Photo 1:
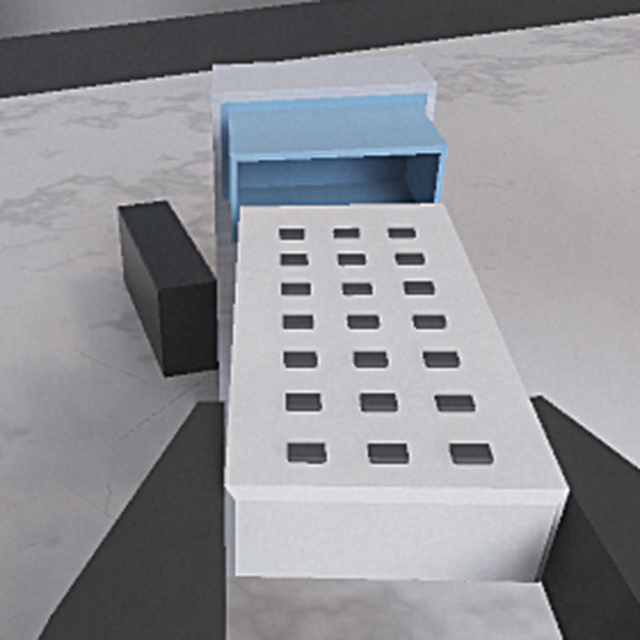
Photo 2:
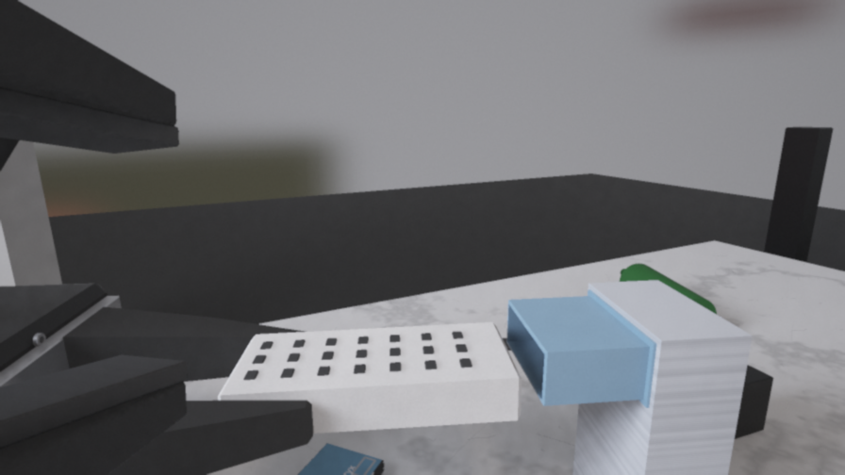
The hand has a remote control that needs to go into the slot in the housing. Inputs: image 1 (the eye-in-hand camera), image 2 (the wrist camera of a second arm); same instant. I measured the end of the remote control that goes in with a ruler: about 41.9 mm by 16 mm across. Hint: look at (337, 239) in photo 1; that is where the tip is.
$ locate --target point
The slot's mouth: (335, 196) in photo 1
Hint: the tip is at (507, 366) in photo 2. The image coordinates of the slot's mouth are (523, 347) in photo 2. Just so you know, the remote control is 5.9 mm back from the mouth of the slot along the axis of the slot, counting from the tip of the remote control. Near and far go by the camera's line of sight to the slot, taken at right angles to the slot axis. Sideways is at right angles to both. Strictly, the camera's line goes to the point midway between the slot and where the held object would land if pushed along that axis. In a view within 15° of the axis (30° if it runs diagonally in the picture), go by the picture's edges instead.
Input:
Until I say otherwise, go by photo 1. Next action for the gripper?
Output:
Swing the remote control's rear end 2° right, pivoting on its tip. Move the remote control 2.0 mm right and 6.9 mm towards the camera. Then push it straight in.
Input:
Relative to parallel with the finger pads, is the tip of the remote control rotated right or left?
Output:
Right
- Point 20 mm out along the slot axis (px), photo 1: (345, 231)
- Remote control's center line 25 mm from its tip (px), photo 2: (439, 370)
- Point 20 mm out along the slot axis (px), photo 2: (469, 350)
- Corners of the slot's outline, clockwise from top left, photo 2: (508, 303), (544, 354), (541, 400), (507, 341)
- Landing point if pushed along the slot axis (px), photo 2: (523, 365)
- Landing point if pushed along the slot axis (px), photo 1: (334, 229)
